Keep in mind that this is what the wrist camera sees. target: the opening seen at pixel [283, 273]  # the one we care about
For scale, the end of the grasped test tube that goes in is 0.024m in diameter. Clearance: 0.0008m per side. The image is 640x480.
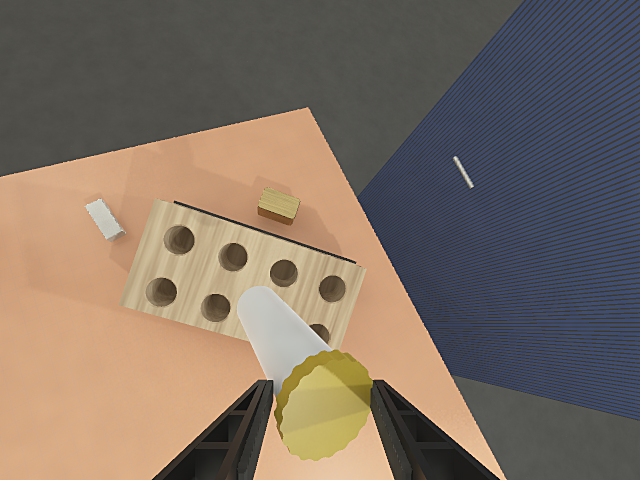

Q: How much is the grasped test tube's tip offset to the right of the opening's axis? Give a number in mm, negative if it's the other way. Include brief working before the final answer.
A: Tip at (257, 305), opening at (283, 273)
Gap along the axis ≈ 89.9 mm
Pushed straight in, it lands at (265, 278)
Its miss has a component of 18.0 px to the left
Scale that way ≈ 1.11 px/mm
Offset = 18.0 / 1.11 = 16.2 mm
Final answer: -16.2
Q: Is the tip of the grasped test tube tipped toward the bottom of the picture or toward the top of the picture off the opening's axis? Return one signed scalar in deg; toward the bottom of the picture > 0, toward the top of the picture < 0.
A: -5
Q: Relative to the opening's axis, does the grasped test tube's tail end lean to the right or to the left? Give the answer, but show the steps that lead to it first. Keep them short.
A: Tip at (257, 305)
50 mm back along its center line: (286, 346)
If it were straight, that would be at (247, 340)
The difference has a component of 38.7 px to the right
At about 2.53 px/mm, that's 38.7 / 2.53 = 15.3 mm
Its tail end leans asin(15.3 / 50) = 18° that way, so its tip points to the left
Final answer: right
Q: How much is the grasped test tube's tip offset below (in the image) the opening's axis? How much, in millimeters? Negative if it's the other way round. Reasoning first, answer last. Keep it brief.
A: Tip at (257, 305), opening at (283, 273)
Gap along the axis ≈ 89.9 mm
Pushed straight in, it lands at (265, 278)
Its miss has a component of 4.7 px toward the bottom of the picture
Scale that way ≈ 1.09 px/mm
Offset = 4.7 / 1.09 = 4.3 mm
Final answer: 4.3
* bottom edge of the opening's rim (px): (284, 287)
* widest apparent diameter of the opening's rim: 28 px
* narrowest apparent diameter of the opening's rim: 27 px
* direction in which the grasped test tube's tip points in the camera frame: [-0.42, -0.12, 0.90]
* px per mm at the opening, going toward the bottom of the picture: 1.1
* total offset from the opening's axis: 16.8 mm
